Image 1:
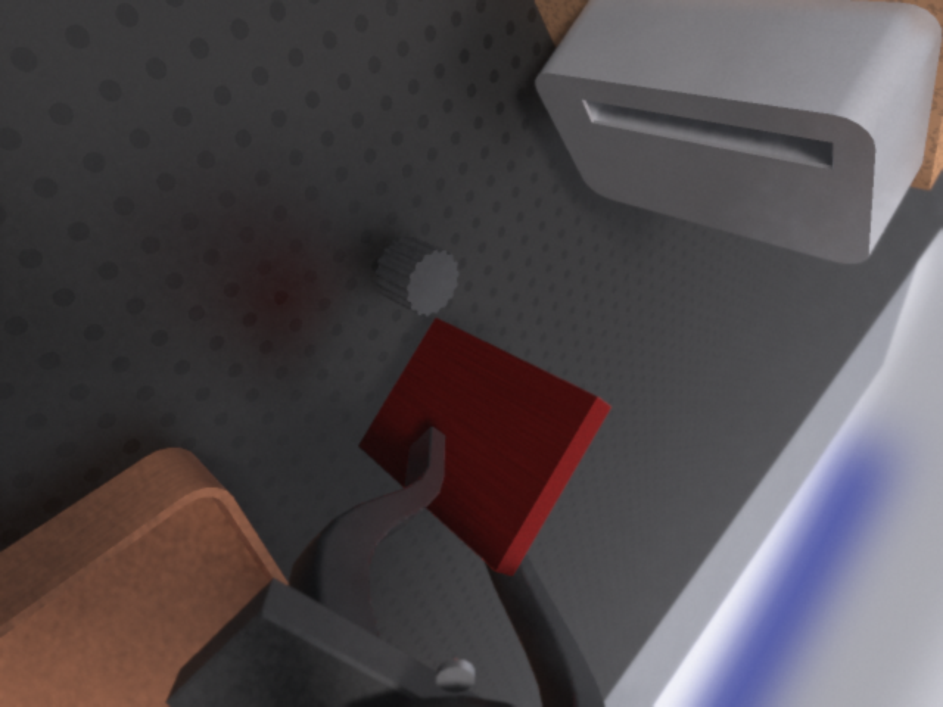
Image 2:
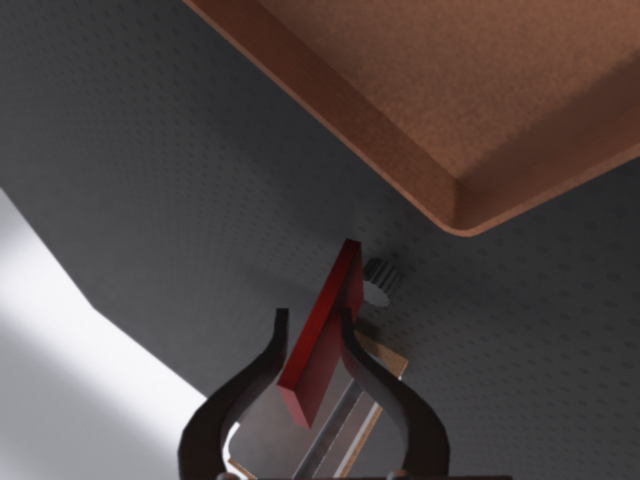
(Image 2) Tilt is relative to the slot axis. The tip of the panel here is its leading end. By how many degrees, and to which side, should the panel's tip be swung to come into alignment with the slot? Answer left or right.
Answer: 3 degrees, left
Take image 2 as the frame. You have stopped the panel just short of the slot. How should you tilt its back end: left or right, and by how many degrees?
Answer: Right, 3°
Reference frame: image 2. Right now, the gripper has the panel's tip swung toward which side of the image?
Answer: Right
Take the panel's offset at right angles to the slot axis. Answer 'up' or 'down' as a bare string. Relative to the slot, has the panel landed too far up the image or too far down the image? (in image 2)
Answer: up
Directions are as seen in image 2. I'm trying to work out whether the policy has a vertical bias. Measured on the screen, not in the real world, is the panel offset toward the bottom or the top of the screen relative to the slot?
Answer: Top
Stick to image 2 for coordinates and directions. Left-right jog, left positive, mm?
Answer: 3 mm
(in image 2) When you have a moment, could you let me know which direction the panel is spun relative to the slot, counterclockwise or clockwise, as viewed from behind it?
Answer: Counterclockwise
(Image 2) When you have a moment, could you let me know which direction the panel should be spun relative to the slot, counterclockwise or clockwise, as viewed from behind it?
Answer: Clockwise
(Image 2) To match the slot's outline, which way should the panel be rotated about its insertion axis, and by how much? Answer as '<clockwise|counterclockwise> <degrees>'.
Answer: clockwise 11
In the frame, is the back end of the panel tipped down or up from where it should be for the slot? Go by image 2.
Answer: up
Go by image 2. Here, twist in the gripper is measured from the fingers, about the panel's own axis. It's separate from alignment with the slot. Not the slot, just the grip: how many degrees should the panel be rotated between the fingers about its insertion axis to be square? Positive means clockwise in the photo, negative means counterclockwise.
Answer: -24°
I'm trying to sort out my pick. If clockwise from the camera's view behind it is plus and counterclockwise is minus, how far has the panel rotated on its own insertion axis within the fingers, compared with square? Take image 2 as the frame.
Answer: 24°
